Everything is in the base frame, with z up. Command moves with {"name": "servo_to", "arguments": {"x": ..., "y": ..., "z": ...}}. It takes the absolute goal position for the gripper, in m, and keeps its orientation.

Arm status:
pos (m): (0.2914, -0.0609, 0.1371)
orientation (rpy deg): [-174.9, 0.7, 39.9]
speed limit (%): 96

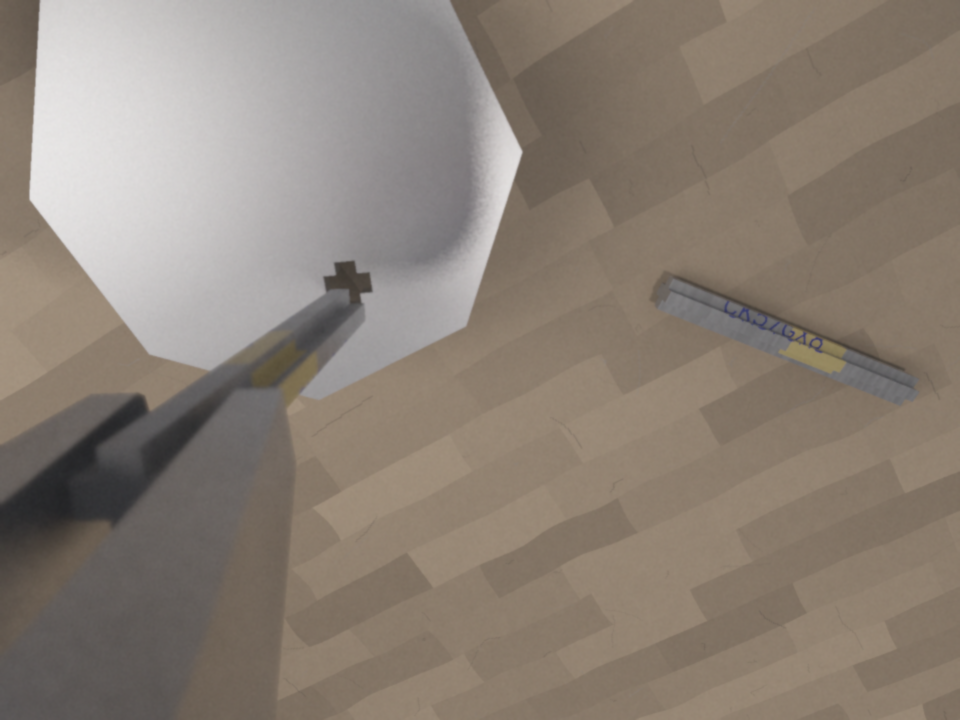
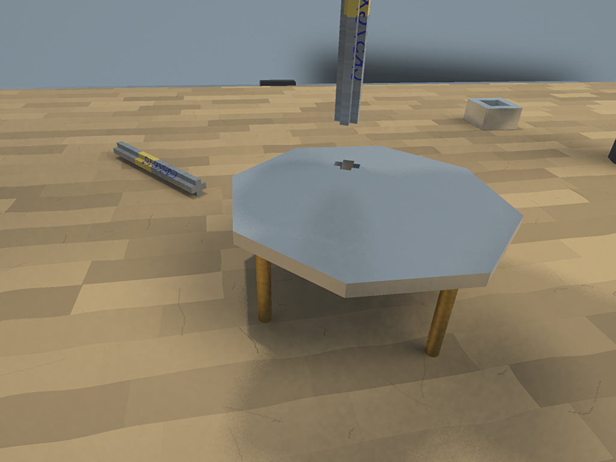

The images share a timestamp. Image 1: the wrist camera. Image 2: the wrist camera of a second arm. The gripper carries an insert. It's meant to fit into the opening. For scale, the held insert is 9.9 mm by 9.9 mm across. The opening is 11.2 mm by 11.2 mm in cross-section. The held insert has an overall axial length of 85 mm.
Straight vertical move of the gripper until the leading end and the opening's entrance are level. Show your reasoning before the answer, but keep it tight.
Now at (0.2914, -0.0609, 0.1371)
Move by (0.0000, 0.0000, -0.0193)
x: 0.2914 + 0.0000 = 0.2914
y: -0.0609 + 0.0000 = -0.0609
z: 0.1371 - 0.0193 = 0.1178
=> {"name": "servo_to", "arguments": {"x": 0.2914, "y": -0.0609, "z": 0.1178}}
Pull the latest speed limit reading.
96%
